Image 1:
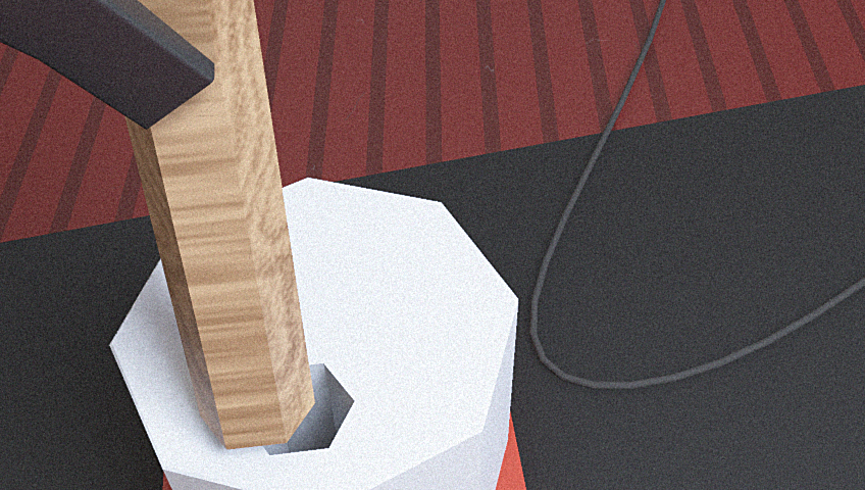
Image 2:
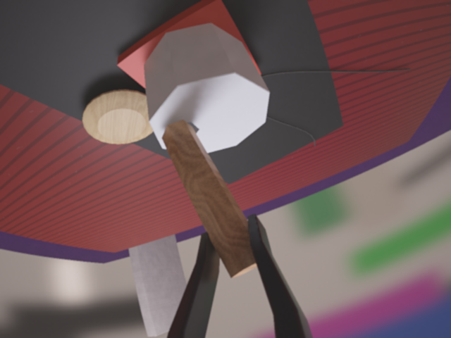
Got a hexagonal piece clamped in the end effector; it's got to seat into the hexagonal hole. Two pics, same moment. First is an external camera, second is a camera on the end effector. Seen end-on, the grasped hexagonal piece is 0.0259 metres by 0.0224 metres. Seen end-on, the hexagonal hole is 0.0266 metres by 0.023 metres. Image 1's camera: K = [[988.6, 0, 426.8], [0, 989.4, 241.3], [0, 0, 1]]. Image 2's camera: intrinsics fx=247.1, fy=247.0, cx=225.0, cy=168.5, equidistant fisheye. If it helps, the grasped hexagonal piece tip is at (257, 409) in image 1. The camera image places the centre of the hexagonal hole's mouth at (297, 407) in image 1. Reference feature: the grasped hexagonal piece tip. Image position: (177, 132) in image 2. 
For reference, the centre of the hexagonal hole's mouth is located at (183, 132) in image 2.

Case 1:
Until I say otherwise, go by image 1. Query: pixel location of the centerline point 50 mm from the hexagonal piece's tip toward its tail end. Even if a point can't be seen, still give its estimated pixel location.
(221, 229)
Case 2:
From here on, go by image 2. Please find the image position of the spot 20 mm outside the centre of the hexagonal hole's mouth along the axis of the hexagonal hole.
(188, 152)
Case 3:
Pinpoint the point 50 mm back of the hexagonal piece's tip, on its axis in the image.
(203, 182)
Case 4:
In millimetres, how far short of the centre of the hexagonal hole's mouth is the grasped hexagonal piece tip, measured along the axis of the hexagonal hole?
3.7 mm
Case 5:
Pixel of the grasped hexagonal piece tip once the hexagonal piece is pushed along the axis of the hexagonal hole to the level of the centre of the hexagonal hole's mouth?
(176, 128)
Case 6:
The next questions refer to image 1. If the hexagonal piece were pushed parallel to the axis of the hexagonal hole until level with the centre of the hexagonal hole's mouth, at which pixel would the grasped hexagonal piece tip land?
(260, 417)
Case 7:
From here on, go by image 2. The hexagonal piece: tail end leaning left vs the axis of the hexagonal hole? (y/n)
no
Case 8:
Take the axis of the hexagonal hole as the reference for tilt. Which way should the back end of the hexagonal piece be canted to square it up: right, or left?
It should be canted left.
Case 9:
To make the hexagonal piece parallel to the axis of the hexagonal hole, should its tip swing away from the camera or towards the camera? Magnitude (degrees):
towards, 6 deg
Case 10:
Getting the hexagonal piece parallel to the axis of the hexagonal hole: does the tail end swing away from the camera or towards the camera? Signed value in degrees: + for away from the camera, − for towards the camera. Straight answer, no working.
6
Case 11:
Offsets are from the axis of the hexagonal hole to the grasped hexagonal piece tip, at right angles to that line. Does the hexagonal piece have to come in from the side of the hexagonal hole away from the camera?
No
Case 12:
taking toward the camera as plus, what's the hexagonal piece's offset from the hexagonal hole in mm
+7.0 mm
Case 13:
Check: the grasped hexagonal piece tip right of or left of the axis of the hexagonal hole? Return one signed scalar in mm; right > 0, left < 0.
-5.2
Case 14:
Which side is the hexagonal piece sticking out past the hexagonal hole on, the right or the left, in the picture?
left
